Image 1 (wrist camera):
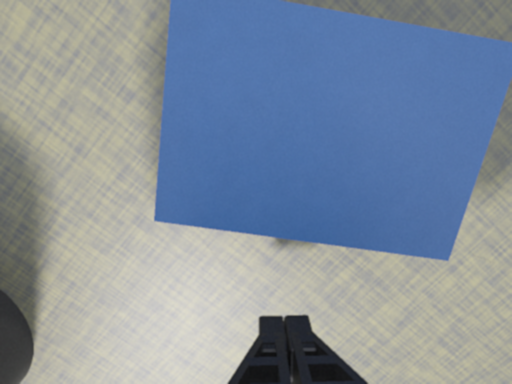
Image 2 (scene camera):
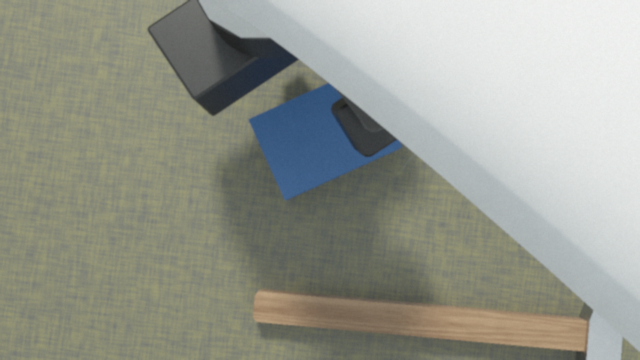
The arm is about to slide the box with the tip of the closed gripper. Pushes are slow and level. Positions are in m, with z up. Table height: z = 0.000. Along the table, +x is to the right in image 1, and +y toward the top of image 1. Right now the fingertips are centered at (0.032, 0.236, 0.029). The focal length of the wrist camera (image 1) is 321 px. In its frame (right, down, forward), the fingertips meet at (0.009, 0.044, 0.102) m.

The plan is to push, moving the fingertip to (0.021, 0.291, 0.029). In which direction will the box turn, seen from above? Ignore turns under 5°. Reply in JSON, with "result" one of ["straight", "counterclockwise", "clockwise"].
{"result": "clockwise"}

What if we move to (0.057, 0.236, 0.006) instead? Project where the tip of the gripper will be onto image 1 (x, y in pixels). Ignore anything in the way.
(340, 288)

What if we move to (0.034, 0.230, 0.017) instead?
(285, 321)
